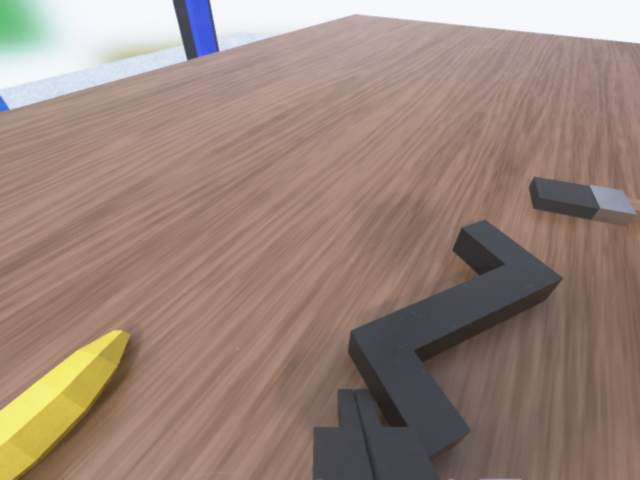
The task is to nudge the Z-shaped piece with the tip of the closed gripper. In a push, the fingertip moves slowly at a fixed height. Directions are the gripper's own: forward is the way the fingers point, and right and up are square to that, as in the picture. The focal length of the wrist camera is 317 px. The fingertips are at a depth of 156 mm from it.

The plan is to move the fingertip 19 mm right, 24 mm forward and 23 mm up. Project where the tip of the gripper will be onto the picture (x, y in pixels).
(381, 337)

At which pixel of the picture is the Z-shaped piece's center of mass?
(459, 313)

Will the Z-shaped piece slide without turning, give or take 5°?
No.
